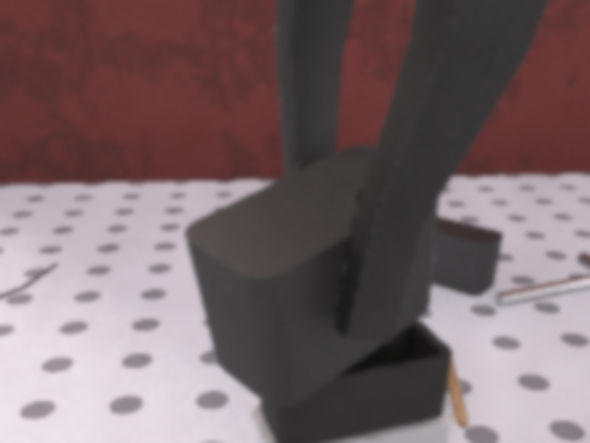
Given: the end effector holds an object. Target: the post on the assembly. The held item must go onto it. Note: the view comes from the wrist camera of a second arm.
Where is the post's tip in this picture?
(354, 349)

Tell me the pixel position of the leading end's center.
(326, 330)

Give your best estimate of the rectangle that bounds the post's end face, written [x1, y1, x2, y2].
[253, 317, 457, 388]

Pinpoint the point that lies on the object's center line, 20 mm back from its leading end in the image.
(320, 251)

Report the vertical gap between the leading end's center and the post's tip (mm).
6 mm

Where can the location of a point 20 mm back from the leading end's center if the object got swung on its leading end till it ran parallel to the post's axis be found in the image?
(327, 242)

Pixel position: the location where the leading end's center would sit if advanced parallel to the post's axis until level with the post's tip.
(326, 354)

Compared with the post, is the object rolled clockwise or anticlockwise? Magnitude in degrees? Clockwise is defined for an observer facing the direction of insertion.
anticlockwise, 23 degrees

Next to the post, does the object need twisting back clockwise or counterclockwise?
clockwise

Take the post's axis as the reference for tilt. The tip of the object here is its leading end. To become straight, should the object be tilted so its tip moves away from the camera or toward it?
It should be tilted so its tip moves toward the camera.

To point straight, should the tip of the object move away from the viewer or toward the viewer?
toward

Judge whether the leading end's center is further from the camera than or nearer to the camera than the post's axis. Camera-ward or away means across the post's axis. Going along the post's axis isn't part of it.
nearer

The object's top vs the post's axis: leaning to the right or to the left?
left

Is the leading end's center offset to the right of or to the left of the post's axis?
left

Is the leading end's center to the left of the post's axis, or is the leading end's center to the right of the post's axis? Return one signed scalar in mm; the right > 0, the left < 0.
-6

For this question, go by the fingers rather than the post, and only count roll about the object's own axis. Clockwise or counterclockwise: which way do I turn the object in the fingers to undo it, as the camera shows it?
clockwise

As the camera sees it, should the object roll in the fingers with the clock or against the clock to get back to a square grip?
with the clock
